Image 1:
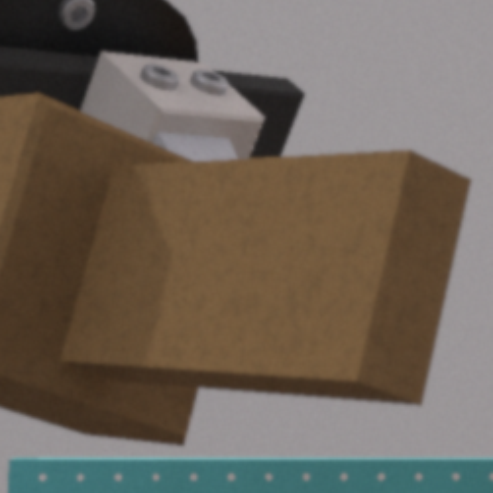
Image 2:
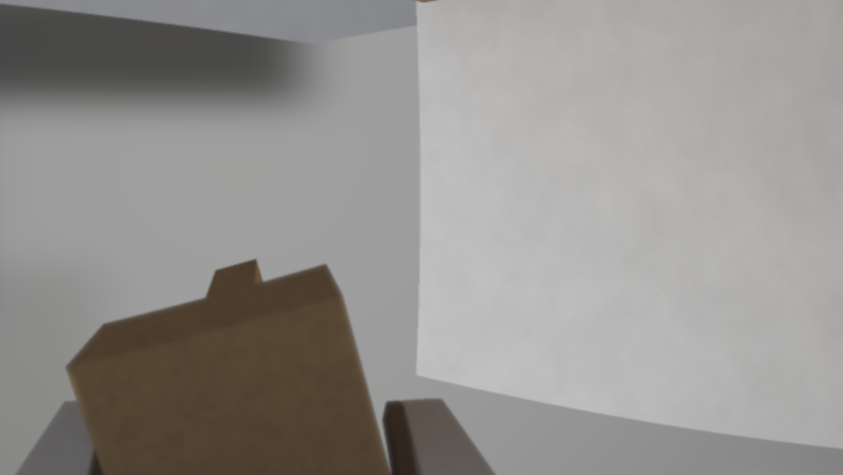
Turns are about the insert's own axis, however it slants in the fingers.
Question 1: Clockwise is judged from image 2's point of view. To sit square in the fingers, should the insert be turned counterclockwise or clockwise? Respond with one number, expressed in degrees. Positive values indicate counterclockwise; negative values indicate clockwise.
-16
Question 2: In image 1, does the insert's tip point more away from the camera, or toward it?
Toward
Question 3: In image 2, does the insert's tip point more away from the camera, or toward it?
Away
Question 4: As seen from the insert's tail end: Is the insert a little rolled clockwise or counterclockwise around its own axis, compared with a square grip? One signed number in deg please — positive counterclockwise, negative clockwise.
16
